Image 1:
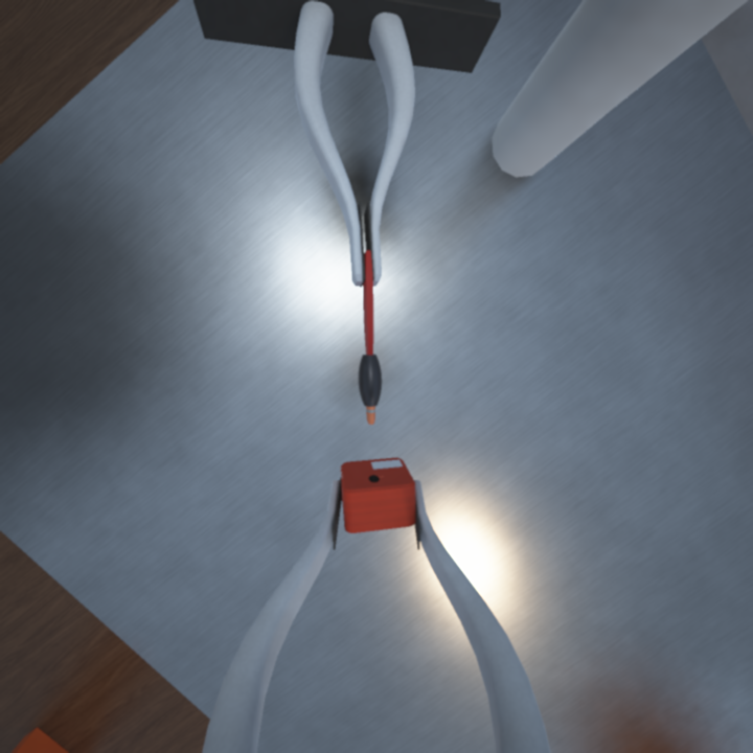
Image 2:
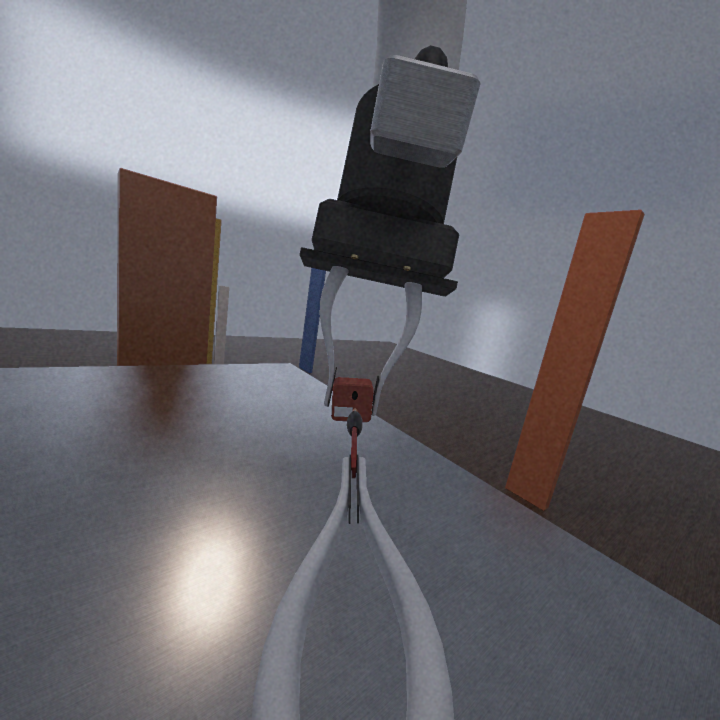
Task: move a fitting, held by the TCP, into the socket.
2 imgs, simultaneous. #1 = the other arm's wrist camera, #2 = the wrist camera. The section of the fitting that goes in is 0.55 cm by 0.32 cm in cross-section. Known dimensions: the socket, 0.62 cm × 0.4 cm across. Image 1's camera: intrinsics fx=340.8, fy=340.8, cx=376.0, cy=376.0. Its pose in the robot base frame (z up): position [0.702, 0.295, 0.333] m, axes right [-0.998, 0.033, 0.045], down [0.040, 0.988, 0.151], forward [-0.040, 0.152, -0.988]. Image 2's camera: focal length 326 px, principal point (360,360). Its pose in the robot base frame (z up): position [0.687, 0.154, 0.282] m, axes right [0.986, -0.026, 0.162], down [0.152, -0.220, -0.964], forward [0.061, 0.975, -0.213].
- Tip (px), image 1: (371,423)
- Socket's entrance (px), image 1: (373,478)
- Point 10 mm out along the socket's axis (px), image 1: (373,452)
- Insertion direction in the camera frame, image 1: [0.03, 0.99, 0.17]
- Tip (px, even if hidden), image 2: (354,411)
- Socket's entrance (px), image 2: (354,395)
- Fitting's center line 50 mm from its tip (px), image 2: (353,459)
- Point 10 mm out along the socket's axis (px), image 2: (355,400)
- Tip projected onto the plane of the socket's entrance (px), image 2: (354,400)
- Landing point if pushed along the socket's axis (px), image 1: (372,474)
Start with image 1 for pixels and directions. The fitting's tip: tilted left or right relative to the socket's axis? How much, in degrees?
Left, 1°
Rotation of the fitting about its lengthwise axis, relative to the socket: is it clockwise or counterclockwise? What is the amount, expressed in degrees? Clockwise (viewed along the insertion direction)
Can't tell exactly from this view: somewhere between 0° and 28° counterclockwise. A closer look or another angle would help.
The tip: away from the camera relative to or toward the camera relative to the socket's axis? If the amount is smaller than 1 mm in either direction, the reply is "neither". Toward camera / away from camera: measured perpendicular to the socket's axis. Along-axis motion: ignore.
Away
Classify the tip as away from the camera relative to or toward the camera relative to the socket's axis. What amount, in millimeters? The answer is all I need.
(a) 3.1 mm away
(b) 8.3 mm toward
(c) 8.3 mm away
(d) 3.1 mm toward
a
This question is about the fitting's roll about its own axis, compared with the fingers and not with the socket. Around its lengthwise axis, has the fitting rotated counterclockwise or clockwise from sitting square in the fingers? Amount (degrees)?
Can't tell exactly from this view: somewhere between 23° clockwise and 6° counterclockwise. I'd look again from closer, or from another side.
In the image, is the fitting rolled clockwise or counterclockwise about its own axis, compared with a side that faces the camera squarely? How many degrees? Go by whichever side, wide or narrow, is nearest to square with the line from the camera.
Hard to tell from this view: somewhere between 5° clockwise and 28° counterclockwise. I'd look again from closer, or from another side.
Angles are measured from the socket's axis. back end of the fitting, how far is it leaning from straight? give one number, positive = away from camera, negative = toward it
+3°
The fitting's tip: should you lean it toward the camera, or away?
away
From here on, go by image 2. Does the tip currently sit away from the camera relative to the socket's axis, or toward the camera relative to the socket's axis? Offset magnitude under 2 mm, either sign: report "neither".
Away
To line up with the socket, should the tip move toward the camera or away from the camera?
Toward
